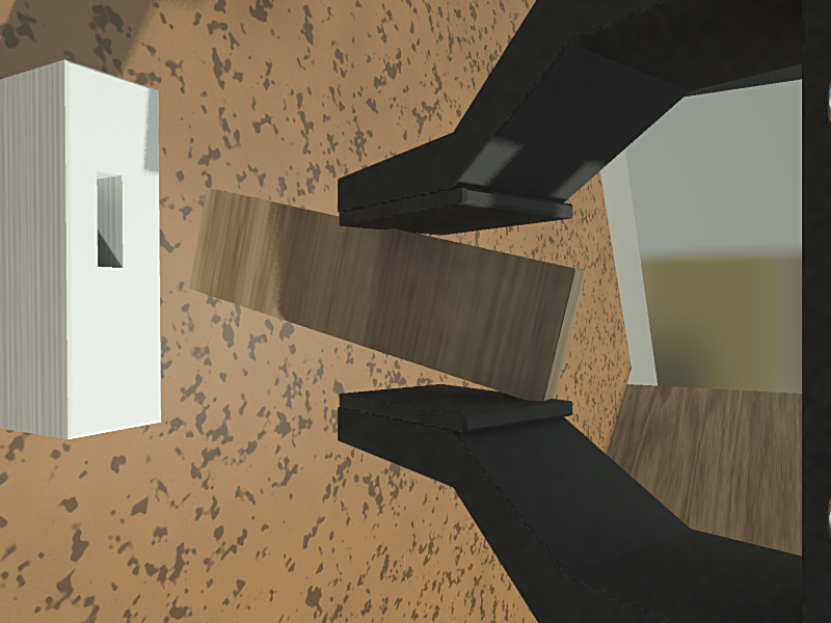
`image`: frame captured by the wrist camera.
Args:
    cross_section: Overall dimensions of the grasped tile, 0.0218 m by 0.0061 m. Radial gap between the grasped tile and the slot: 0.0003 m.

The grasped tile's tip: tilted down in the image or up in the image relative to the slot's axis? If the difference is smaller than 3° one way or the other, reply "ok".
Up
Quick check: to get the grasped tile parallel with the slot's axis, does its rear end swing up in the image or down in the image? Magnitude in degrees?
Up, 14°
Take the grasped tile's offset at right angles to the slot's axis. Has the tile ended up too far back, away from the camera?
Yes
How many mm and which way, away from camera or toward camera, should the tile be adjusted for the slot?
0.8 mm toward the camera.
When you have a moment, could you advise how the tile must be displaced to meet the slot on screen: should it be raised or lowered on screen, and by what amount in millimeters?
Raised, 6.3 mm
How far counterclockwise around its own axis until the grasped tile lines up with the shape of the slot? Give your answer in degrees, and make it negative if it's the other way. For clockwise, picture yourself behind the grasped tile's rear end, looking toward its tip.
1
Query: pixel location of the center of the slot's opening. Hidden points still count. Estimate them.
(110, 220)
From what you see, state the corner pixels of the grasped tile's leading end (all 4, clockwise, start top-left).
(206, 187), (227, 191), (210, 289), (188, 288)
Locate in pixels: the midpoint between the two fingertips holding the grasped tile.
(392, 309)
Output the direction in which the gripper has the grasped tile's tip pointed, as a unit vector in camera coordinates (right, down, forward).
[-0.84, -0.24, 0.48]
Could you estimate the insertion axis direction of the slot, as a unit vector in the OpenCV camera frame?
[-0.87, 0.00, 0.50]
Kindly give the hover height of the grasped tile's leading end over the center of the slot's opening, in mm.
30.6 mm
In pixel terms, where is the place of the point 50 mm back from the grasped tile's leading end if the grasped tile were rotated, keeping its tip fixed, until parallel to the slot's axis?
(408, 225)
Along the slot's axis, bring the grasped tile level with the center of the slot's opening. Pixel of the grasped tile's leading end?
(117, 246)
